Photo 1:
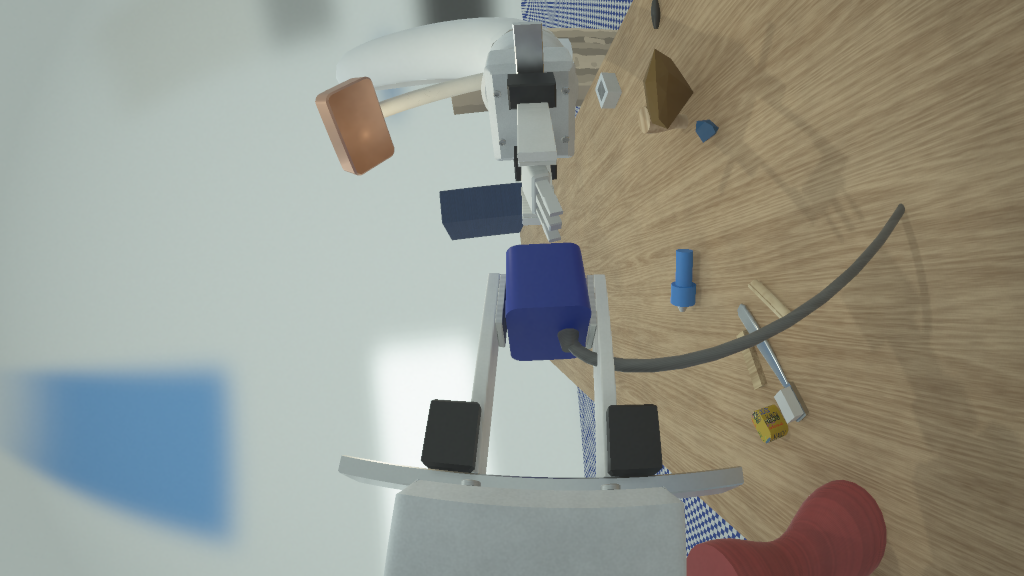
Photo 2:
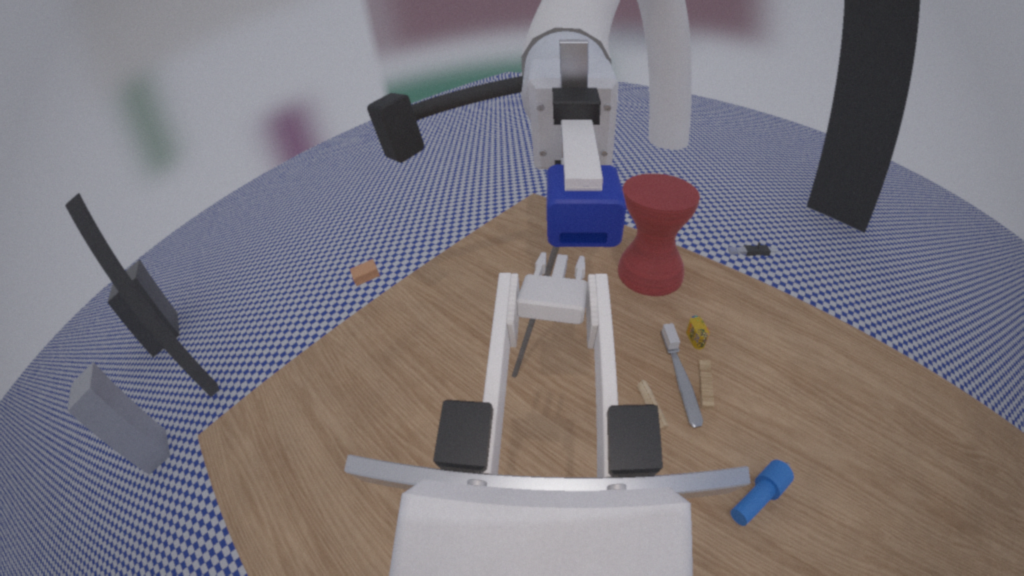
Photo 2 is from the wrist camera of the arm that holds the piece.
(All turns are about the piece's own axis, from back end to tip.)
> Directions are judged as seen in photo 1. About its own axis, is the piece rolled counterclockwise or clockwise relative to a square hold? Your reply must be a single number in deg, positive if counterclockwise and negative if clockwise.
+1
